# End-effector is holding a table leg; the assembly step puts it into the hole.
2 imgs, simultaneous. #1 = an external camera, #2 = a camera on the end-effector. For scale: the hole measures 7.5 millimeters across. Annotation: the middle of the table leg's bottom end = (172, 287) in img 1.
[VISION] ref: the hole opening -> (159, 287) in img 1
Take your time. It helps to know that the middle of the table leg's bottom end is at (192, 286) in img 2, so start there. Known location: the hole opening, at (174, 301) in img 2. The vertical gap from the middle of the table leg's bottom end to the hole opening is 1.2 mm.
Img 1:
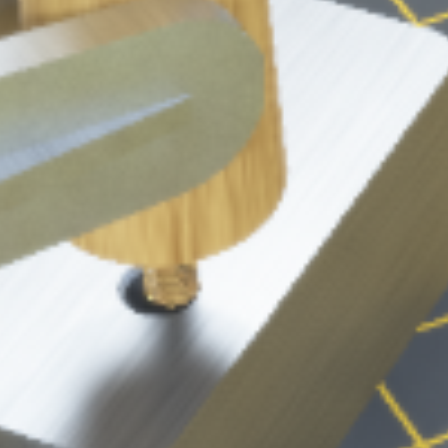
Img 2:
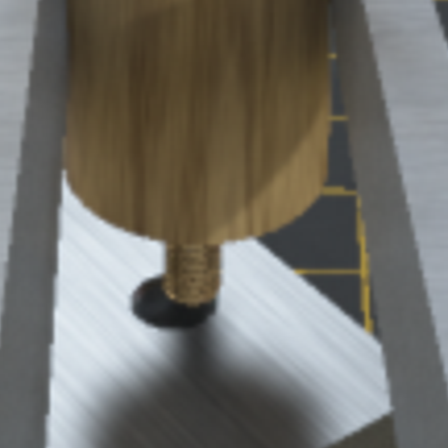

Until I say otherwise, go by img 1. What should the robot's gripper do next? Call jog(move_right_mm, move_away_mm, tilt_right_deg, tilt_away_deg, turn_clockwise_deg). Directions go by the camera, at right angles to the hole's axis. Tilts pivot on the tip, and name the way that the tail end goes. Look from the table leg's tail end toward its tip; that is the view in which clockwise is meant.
jog(-1.4, 1.4, 1, 3, 0)
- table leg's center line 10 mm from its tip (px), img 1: (166, 219)
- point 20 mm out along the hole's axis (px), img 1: (148, 143)
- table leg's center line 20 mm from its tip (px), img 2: (195, 125)
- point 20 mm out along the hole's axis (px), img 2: (168, 135)
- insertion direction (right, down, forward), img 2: [0.03, 0.90, 0.44]
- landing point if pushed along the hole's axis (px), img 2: (192, 295)
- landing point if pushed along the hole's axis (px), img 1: (173, 295)
